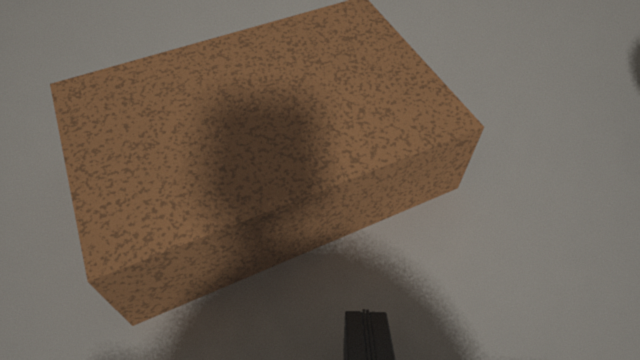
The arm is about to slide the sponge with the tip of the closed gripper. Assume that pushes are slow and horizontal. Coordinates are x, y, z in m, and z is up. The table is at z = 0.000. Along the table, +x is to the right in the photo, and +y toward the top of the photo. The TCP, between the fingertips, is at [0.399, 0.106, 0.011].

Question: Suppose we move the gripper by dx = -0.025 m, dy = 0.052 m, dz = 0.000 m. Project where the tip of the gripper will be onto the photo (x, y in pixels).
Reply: [275, 164]

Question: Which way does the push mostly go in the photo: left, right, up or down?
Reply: up

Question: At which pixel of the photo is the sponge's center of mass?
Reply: [264, 138]

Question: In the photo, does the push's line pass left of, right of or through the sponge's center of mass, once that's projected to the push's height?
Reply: Through it

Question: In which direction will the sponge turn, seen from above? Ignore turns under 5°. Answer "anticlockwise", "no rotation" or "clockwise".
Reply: no rotation
